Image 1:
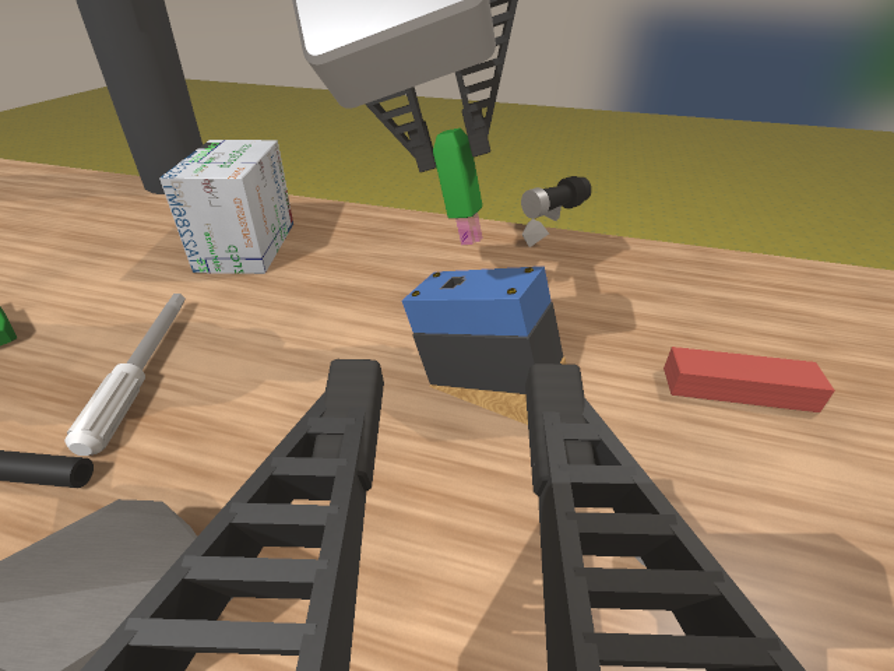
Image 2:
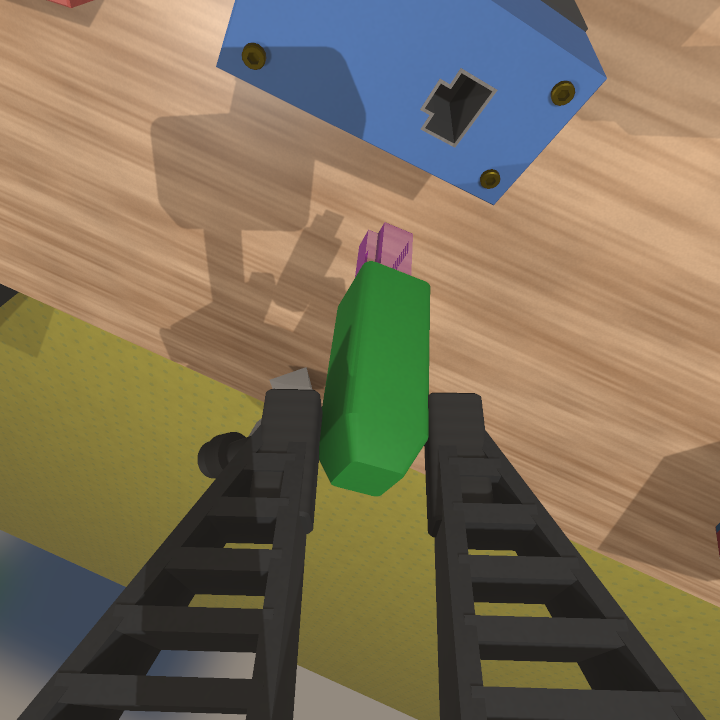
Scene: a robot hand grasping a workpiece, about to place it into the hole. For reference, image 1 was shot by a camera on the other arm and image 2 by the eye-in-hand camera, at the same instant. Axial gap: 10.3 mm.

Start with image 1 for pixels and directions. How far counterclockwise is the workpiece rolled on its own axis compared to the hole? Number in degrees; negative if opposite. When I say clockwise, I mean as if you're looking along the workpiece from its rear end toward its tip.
4

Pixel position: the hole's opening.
(452, 282)

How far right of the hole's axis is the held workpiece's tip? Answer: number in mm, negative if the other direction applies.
14.9

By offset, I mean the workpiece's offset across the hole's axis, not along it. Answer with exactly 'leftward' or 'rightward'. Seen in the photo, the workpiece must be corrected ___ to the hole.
leftward

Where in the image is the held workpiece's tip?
(471, 240)

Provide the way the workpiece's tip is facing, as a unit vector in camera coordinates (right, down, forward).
[0.22, 0.84, 0.49]

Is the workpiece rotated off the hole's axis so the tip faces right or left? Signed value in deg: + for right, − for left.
-3

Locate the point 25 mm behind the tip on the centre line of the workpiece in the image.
(461, 193)

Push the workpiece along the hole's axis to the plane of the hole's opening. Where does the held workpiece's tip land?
(476, 258)

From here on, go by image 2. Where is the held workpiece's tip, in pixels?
(387, 246)

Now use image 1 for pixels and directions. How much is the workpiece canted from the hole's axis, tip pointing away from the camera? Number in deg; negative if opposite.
2

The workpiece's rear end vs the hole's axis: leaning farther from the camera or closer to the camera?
Closer

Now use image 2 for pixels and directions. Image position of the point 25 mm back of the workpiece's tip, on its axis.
(379, 334)

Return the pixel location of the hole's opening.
(457, 110)

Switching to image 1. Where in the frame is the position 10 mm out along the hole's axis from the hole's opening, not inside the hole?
(447, 264)

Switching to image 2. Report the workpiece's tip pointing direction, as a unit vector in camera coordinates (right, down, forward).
[0.08, -0.79, 0.60]

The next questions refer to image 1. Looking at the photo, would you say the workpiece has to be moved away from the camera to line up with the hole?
No

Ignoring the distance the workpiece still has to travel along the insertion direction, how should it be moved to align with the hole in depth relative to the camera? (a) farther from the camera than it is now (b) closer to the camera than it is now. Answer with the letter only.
b

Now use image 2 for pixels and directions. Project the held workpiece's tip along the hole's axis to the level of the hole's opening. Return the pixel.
(387, 215)

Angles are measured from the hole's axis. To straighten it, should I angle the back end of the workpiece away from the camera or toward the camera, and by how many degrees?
Away from the camera, 2 degrees

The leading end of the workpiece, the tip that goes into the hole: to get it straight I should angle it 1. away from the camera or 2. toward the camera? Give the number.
2
